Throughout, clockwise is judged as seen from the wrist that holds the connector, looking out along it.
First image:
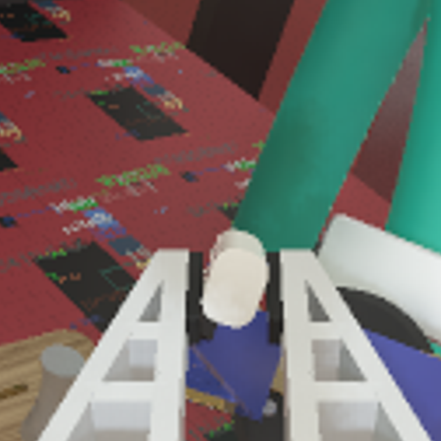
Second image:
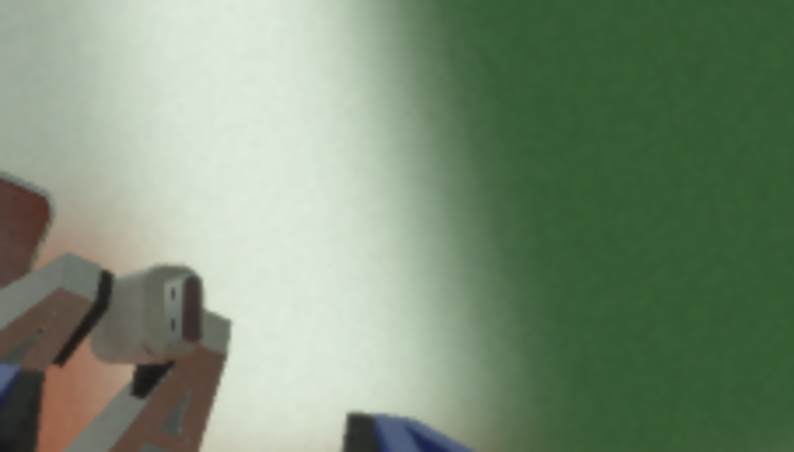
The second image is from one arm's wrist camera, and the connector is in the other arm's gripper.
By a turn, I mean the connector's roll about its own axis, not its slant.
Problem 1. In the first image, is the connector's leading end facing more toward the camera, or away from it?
Away

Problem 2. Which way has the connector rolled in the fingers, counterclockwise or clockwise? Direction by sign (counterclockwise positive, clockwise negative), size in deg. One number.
-19

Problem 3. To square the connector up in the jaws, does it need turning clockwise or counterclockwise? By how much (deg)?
19° counterclockwise
